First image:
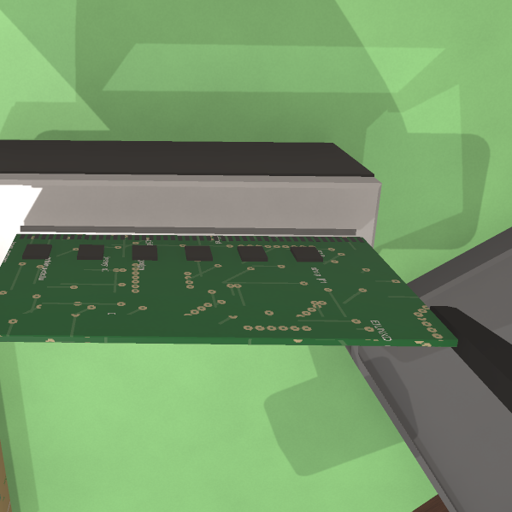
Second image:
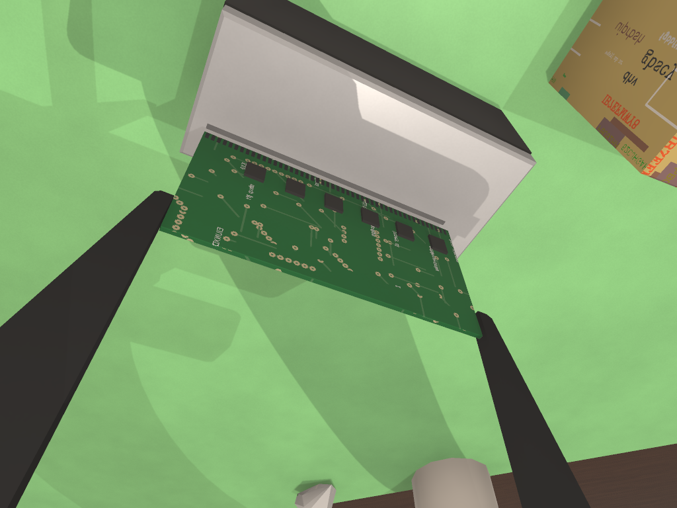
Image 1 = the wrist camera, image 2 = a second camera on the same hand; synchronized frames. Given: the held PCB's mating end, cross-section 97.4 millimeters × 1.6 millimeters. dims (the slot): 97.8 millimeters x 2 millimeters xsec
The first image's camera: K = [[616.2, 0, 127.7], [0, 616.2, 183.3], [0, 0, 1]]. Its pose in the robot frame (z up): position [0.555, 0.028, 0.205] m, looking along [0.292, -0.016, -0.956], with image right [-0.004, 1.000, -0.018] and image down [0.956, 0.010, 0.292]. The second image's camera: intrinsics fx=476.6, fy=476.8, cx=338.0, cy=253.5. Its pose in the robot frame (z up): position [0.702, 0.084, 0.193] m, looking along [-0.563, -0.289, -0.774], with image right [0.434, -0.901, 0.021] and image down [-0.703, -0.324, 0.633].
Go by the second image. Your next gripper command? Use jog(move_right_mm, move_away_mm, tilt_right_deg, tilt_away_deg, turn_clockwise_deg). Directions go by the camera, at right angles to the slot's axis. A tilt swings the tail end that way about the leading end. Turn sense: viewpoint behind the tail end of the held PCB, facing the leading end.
jog(0.0, 0.0, 0, 0, 0)
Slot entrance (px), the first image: (187, 230)
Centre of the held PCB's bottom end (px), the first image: (188, 237)
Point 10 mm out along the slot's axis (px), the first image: (190, 243)
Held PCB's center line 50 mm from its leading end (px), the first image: (208, 329)
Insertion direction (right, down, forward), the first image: [0.02, -0.29, 0.96]
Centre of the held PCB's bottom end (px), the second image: (335, 186)
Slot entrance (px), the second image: (334, 178)
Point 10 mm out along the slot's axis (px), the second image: (335, 192)
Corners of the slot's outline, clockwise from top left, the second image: (213, 125), (441, 219), (438, 223), (211, 130)
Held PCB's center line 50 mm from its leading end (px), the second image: (337, 278)
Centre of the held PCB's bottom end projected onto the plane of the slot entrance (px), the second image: (334, 178)
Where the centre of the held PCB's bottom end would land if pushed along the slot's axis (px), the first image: (187, 230)
